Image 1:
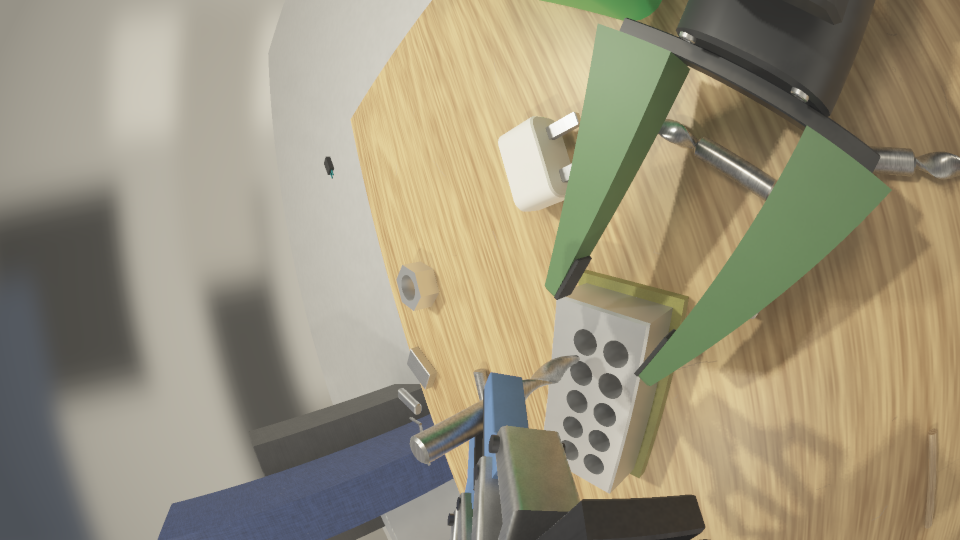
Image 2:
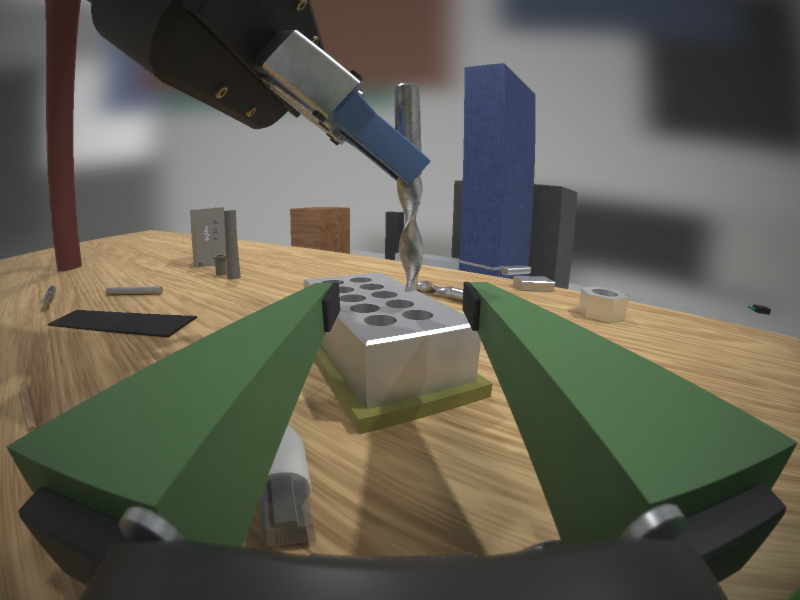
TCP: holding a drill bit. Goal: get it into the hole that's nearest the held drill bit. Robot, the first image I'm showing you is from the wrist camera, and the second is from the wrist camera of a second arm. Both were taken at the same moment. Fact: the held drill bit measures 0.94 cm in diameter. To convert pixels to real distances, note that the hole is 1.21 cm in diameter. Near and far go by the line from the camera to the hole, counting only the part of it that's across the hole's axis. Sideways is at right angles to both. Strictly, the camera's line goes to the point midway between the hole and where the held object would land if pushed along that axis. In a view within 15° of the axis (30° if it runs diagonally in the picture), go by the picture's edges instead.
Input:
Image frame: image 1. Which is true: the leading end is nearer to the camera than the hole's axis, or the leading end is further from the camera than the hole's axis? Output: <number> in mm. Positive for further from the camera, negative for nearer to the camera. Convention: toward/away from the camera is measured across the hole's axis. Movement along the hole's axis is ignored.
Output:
+4
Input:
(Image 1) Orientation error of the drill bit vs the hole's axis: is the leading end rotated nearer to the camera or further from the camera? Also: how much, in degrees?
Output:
Further, 1 degree
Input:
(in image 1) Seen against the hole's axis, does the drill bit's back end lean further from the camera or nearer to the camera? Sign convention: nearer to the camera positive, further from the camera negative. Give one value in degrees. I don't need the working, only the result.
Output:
+1
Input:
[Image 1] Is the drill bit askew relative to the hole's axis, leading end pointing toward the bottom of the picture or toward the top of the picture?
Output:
Up
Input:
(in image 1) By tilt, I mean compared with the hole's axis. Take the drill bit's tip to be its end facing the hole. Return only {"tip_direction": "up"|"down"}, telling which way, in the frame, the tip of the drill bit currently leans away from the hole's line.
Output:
{"tip_direction": "up"}
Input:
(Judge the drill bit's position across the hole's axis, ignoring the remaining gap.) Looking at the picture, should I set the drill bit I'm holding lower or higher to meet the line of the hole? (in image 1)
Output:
higher
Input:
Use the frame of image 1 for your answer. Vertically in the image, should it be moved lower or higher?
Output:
Higher
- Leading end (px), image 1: (571, 360)
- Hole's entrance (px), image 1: (585, 342)
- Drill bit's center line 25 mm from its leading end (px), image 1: (533, 384)
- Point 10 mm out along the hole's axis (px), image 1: (571, 350)
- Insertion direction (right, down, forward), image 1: [0.74, -0.16, 0.65]
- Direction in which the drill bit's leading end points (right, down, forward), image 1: [0.71, -0.18, 0.68]
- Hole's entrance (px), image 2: (417, 314)
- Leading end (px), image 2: (412, 288)
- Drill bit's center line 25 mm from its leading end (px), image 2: (410, 223)
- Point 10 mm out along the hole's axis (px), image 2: (418, 289)
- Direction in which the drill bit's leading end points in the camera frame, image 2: [0.03, 0.96, 0.29]
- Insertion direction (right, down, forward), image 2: [-0.02, 0.96, 0.28]
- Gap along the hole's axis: 9 mm
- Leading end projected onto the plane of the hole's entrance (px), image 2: (411, 310)
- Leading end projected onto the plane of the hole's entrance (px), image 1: (583, 353)
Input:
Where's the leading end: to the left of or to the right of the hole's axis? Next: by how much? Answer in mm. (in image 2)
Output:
Left, 2 mm
